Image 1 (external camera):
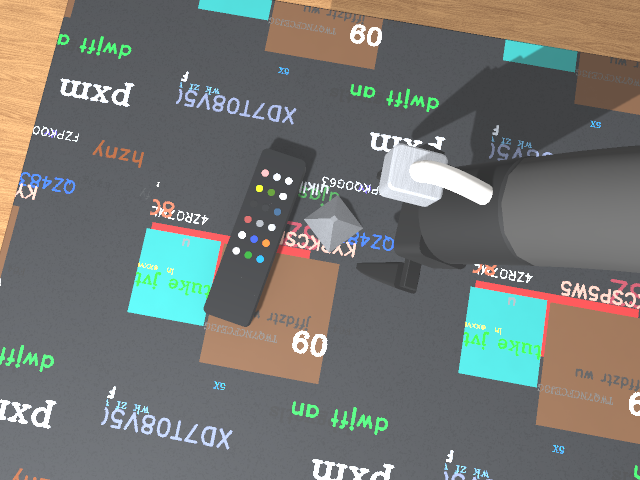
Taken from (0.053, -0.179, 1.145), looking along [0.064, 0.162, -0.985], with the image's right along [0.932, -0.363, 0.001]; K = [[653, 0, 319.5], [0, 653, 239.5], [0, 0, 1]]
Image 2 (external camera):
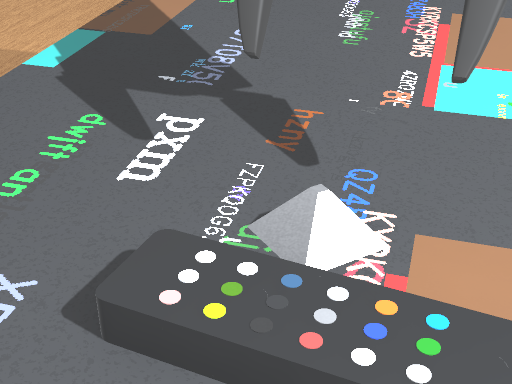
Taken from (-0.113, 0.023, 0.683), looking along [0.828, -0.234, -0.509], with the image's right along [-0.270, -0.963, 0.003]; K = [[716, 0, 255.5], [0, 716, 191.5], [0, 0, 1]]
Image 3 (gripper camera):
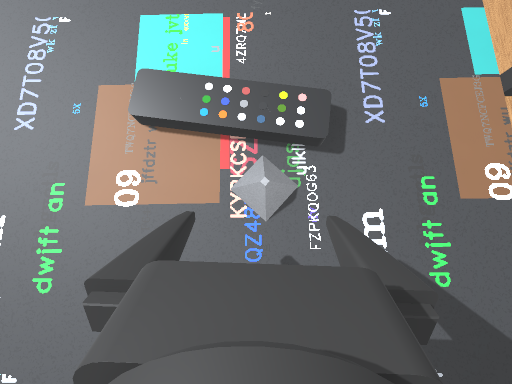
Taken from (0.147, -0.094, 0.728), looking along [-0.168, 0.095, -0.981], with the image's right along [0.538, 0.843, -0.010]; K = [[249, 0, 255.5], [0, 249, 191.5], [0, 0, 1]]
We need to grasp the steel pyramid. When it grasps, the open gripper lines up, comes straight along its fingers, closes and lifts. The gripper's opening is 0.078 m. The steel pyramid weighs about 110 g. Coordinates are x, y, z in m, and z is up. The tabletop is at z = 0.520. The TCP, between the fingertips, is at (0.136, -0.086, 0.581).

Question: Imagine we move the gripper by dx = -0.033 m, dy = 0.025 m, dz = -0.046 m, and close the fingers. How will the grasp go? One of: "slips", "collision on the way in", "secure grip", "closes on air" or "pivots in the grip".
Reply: slips
